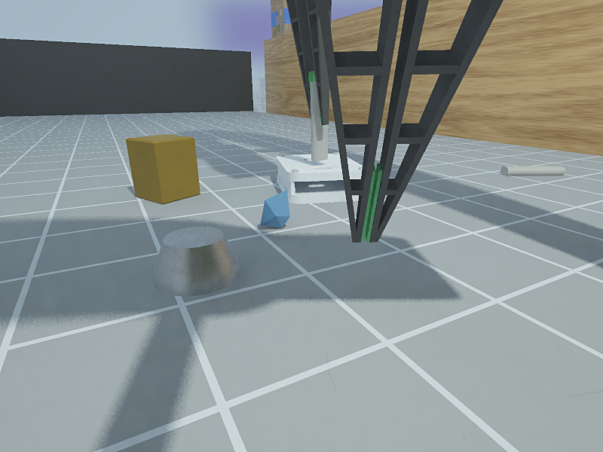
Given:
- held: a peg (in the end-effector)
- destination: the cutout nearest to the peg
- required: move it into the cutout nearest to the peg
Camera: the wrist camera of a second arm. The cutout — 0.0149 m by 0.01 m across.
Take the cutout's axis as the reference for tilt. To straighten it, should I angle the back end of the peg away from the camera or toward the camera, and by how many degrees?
Away from the camera, 10 degrees

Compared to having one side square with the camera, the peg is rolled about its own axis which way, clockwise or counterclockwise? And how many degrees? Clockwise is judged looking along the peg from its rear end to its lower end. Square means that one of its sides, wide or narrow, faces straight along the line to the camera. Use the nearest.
Can't tell exactly from this view: somewhere between 7° counterclockwise and 35° counterclockwise. I'd look again from closer, or from another side.

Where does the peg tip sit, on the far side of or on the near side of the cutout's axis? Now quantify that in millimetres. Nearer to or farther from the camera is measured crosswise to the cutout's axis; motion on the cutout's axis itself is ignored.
Unclear from this view: probably between 2.0 mm to the near side and 15.0 mm to the far side. I'd look again from closer, or from another side.

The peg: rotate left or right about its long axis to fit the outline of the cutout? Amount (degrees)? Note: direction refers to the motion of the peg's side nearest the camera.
Unclear from this view: somewhere between 17° left and 11° right. A closer look or another angle would help.

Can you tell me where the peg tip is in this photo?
(319, 158)

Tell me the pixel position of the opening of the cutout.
(322, 167)

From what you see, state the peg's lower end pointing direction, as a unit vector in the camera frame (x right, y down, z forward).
[0.02, 0.85, 0.52]

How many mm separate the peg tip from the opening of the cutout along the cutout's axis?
5.0 mm

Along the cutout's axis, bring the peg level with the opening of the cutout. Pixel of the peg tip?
(319, 165)

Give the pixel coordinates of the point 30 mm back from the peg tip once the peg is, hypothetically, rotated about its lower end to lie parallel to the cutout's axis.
(320, 120)
